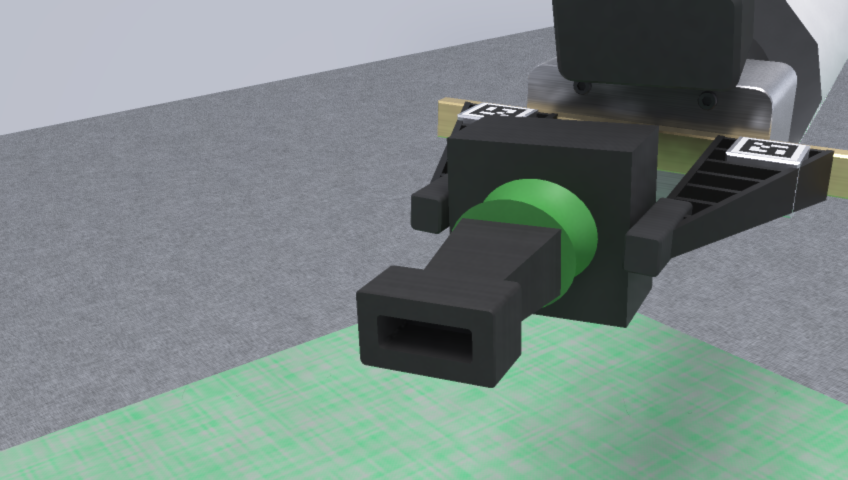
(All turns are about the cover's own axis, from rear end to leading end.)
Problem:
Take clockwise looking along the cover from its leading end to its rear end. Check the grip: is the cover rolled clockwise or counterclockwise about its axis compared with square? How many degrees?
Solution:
counterclockwise, 3°
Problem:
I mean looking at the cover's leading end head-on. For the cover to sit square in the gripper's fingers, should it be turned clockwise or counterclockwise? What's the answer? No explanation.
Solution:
clockwise
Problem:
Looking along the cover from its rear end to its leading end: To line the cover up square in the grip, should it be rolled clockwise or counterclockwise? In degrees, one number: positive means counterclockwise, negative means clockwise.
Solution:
3
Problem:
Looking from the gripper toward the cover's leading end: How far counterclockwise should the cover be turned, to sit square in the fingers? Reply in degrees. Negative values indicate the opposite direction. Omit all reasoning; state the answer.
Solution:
3
